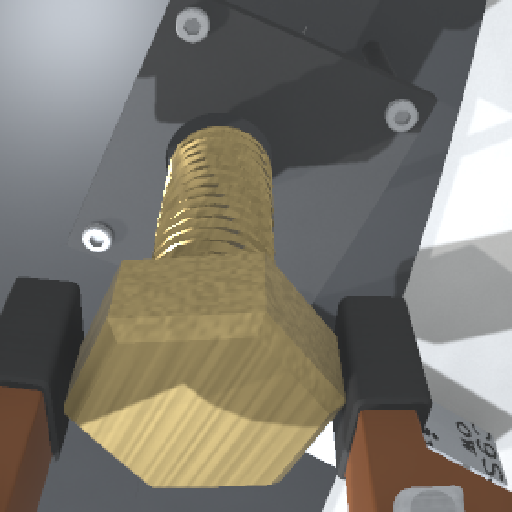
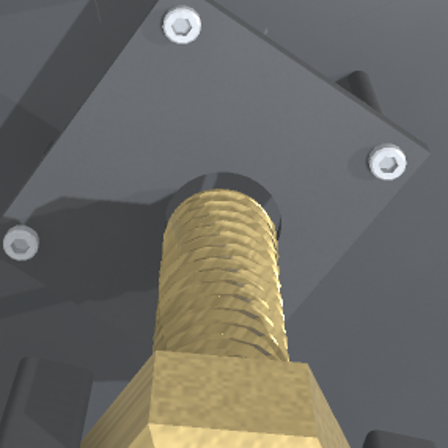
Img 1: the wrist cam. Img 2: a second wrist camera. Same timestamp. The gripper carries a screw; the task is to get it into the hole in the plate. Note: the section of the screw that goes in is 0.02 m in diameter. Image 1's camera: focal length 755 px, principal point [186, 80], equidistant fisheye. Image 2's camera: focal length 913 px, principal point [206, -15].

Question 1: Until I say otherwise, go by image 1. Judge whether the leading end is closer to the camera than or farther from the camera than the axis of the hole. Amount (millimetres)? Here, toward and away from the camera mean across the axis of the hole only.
0 mm
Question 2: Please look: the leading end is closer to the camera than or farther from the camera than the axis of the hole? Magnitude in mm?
0 mm
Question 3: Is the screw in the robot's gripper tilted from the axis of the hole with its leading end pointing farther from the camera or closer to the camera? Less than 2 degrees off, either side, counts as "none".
none
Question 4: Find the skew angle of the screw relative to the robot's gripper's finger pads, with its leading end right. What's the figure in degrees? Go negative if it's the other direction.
0
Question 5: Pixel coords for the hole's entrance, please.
[219, 161]
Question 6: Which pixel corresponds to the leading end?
[220, 169]
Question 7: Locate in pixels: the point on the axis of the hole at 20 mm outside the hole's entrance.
[215, 215]
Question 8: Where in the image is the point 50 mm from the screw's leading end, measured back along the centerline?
[206, 343]
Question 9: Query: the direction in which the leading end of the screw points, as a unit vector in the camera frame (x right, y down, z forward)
[0.08, -0.37, 0.92]
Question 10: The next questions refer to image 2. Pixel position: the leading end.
[220, 235]
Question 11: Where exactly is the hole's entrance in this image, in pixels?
[222, 224]
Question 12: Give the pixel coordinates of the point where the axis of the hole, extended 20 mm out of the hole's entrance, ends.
[222, 291]
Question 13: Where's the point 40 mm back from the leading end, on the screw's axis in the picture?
[219, 398]
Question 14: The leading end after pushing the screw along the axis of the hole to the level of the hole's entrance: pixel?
[220, 225]
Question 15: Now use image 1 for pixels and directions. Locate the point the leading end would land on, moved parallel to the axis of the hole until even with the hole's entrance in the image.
[221, 160]
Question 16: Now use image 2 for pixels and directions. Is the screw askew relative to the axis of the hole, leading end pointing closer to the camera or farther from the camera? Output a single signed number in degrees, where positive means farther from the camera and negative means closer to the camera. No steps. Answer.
0
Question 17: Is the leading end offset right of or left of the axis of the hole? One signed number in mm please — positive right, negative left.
0
